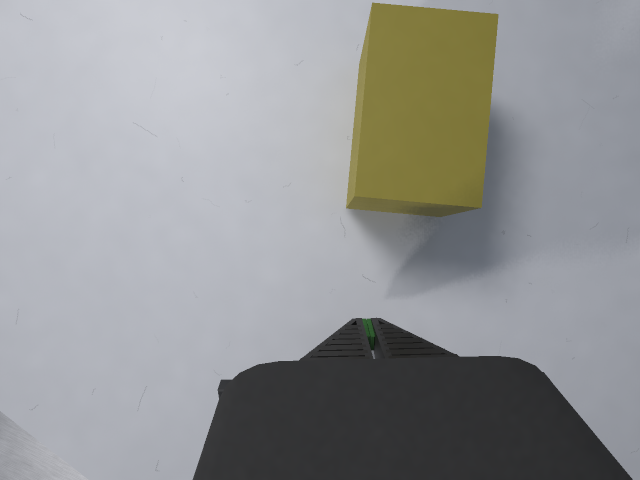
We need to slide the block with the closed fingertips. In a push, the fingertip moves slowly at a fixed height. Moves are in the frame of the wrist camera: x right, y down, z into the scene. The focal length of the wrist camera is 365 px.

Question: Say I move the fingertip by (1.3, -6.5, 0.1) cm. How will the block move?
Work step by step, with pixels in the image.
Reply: The push goes from (366, 325) to (392, 193).
In the image, it goes mostly up.
The center of mass is at (411, 125). Projected to the push's height, it's at (405, 133).
The push's line passes through the center of mass.
Pushing up, through the center of mass, slides it with almost no turn.
Answer: It slides along with almost no turn.
